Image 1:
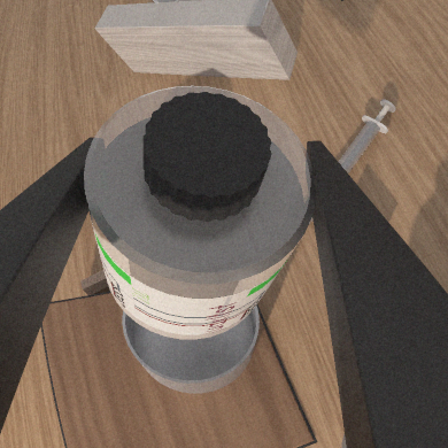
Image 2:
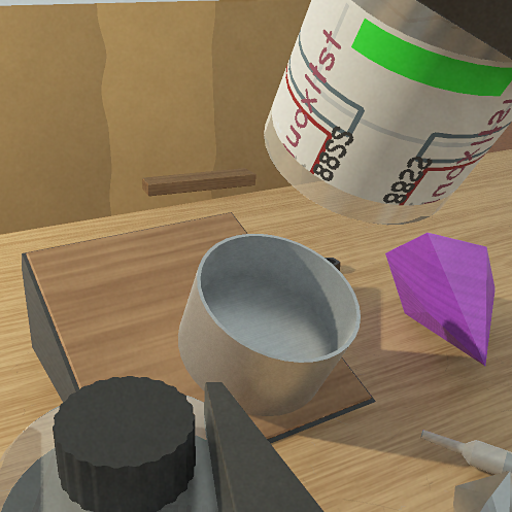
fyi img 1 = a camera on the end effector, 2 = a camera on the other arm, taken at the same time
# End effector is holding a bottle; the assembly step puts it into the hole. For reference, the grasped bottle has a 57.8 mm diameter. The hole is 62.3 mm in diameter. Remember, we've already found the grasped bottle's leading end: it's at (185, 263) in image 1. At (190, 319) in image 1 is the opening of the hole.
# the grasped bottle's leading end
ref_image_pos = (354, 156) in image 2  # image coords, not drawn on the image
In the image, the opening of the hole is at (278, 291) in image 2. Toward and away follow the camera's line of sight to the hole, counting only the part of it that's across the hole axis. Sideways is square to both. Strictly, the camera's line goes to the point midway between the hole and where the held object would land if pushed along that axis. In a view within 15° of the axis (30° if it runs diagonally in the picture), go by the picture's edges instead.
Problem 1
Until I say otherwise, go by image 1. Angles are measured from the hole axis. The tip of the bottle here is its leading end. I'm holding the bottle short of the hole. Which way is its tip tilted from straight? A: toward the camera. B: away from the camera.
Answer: B
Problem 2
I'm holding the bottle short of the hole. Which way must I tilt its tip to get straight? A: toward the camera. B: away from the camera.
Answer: A
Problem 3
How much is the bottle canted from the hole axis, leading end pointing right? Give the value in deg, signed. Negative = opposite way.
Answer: -6
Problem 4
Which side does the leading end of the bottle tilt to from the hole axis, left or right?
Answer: Left
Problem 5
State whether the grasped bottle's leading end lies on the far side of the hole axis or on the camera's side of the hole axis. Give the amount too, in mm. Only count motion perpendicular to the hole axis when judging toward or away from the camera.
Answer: 2 mm to the far side
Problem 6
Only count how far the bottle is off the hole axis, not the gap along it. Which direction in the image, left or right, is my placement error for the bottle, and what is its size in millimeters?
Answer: Right, 2 mm
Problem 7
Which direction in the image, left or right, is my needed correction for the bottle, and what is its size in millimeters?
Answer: Left, 2 mm
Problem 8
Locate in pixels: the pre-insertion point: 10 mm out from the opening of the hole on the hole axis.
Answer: (189, 313)
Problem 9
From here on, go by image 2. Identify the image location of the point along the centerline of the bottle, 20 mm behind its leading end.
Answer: (384, 103)
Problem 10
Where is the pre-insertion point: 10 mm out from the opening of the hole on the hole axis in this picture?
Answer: (286, 274)
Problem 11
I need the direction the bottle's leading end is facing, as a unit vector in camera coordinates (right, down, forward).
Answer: [-0.13, 0.61, 0.79]
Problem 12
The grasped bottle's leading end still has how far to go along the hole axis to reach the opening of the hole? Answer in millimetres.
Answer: 66 mm
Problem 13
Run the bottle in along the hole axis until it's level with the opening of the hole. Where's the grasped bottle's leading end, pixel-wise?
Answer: (284, 295)
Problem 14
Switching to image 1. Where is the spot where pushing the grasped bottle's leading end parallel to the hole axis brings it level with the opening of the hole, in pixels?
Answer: (194, 315)
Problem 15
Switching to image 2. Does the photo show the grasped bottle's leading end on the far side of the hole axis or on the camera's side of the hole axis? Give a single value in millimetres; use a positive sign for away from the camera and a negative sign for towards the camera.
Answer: 0
